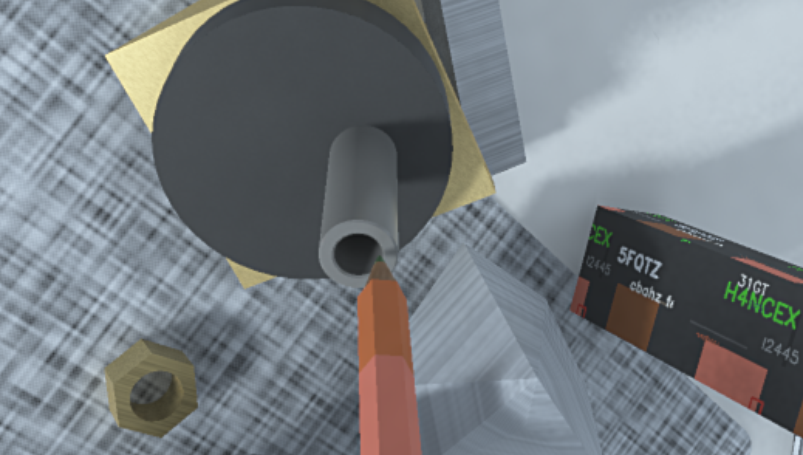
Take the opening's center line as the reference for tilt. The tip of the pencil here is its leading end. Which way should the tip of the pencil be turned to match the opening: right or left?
Right

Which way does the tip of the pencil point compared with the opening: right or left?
Left

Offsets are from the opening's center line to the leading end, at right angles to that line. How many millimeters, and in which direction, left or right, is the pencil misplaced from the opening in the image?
3.9 mm, right

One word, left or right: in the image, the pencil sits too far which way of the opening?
right

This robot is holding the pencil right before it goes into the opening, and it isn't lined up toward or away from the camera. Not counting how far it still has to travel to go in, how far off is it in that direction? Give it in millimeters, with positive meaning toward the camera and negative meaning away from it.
+0.6 mm
